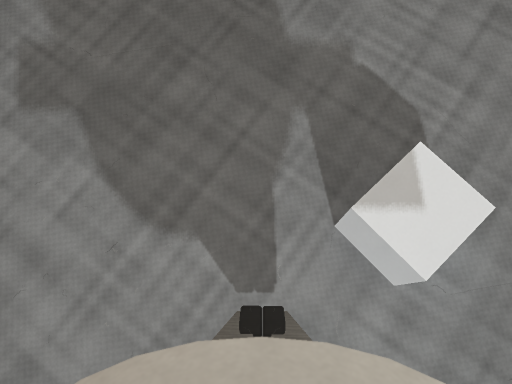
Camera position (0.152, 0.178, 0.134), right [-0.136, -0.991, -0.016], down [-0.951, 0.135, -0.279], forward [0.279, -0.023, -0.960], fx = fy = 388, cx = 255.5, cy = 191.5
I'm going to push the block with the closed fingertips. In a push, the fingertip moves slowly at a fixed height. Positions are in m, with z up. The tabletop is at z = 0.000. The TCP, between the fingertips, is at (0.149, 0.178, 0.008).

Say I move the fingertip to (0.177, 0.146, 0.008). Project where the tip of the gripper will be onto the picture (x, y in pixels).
(346, 215)

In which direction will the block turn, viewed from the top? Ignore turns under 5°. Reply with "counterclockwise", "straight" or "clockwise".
clockwise

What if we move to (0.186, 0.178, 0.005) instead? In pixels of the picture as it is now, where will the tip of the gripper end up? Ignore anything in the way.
(247, 203)

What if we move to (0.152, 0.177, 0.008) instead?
(264, 305)
